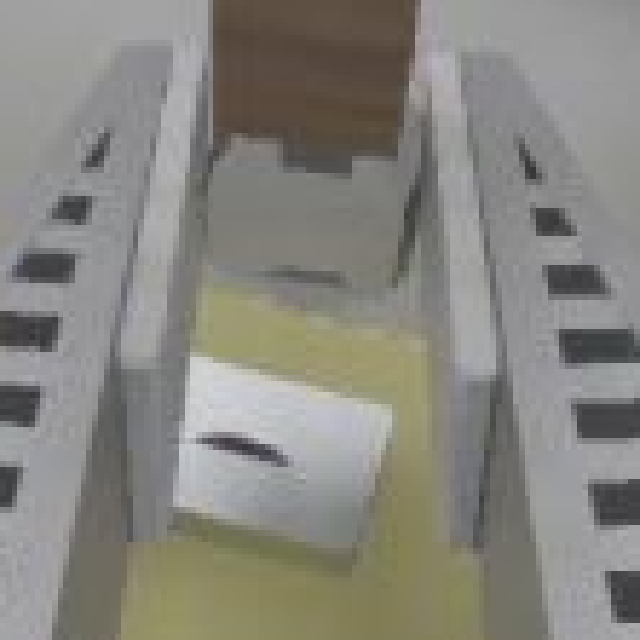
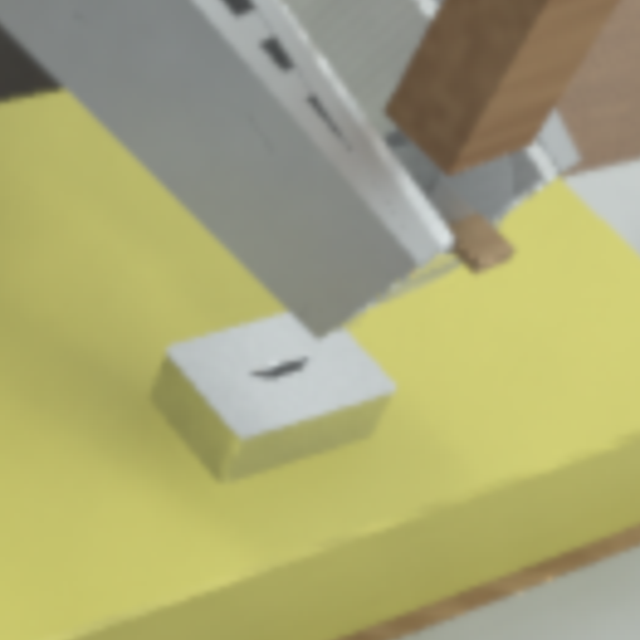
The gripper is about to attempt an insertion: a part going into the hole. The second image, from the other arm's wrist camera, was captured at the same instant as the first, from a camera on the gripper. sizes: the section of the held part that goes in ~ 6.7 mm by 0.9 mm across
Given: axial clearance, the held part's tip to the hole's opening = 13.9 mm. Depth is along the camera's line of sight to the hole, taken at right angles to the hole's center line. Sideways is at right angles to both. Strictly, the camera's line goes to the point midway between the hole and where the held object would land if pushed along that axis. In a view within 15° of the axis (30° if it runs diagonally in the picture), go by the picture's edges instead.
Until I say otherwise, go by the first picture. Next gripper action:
Tilt the part's back end 4° toward the viewer, pivoting on its tip. Twist it 6° clockwise, as seen from its back end. Move the part 5.2 mm to the left and 6.3 mm toward the viewer. Then slide it straight in.
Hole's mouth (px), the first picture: [247, 447]
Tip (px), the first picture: [308, 308]
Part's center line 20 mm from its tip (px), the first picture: [314, 157]
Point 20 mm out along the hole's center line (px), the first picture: [241, 342]
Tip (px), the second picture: [345, 327]
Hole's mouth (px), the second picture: [282, 368]
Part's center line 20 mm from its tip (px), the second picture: [427, 182]
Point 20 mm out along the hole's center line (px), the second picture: [344, 228]
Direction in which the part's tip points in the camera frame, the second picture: [-0.26, 0.64, 0.73]
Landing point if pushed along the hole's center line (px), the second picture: [301, 423]
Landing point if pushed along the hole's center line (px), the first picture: [307, 382]
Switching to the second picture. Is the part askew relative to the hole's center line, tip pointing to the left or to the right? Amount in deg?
4° left
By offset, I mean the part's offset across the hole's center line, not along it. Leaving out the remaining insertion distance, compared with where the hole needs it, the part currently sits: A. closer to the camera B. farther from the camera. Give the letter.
A
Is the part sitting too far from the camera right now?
No
